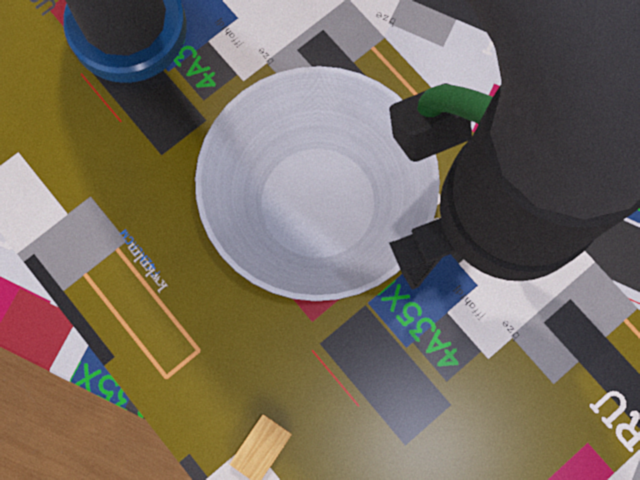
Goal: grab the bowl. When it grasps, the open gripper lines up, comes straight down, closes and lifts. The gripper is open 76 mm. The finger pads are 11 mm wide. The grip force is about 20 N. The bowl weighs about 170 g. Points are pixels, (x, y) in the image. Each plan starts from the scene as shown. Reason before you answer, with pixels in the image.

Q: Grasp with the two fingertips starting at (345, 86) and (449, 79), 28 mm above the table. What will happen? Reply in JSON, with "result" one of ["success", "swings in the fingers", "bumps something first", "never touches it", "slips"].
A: Way in: a finger hits the bowl at (346, 70).
Answer: {"result": "bumps something first"}

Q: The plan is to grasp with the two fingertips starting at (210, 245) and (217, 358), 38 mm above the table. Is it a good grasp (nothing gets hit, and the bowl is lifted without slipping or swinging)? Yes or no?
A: Way in: a finger hits the bowl at (211, 237).
Answer: No
